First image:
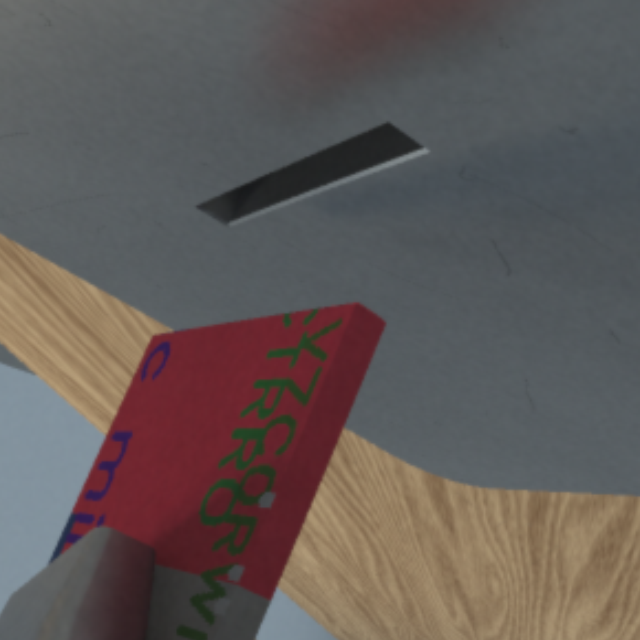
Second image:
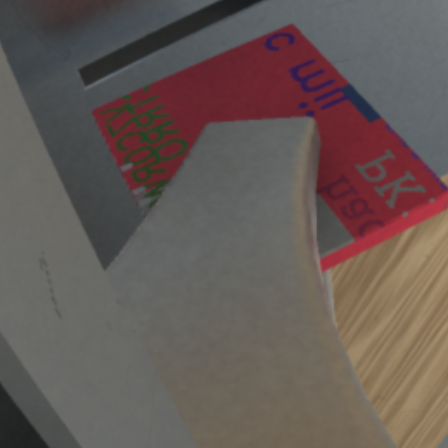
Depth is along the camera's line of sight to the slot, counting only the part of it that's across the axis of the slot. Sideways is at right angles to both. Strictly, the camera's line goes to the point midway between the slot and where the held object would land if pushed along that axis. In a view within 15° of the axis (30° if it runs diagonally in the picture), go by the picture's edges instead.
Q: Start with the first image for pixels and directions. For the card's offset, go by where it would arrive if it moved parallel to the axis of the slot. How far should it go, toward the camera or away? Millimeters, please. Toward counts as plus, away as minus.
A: -0.7 mm

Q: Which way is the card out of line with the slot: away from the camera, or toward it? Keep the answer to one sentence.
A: It is out of line toward the camera.

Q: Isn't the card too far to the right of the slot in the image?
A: Yes
